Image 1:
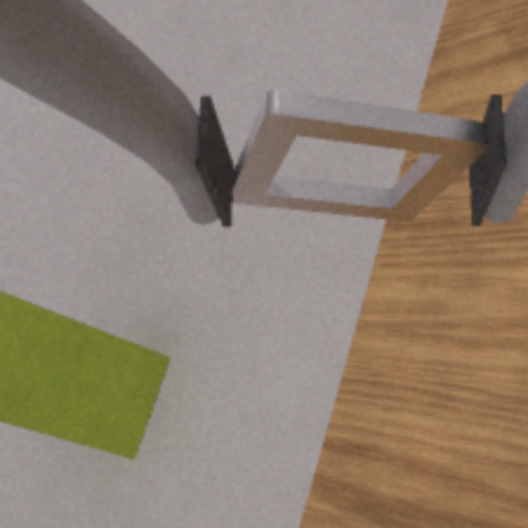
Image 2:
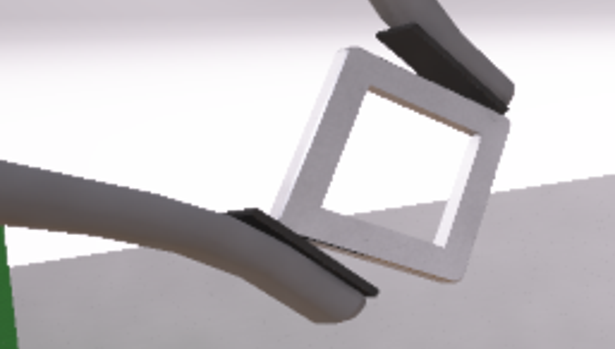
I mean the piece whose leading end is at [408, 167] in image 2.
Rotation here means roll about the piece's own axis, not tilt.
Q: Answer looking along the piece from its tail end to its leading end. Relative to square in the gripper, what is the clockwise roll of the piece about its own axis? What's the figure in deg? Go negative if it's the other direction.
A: +17.4
